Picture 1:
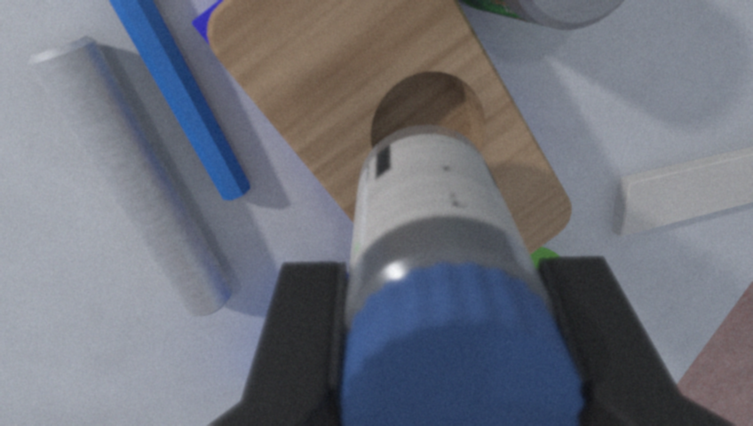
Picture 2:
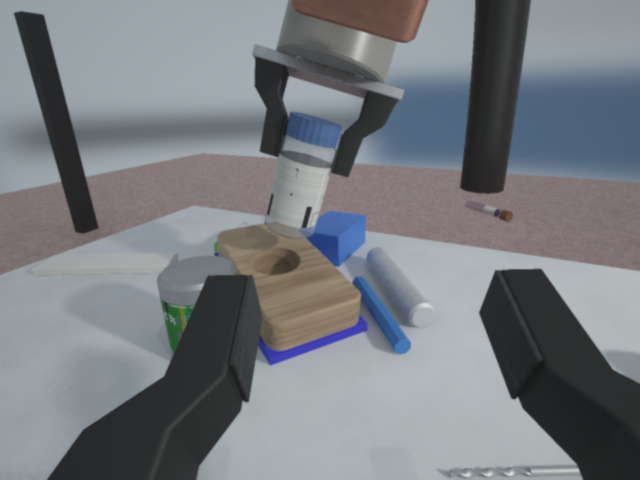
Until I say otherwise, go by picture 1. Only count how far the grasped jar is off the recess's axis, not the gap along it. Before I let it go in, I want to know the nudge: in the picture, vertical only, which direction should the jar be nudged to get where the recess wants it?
Up
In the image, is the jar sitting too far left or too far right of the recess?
Left
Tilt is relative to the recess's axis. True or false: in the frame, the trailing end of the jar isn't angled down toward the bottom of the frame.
False
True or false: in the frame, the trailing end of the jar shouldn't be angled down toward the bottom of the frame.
True
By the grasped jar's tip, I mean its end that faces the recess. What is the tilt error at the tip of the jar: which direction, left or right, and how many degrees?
Right, 12°
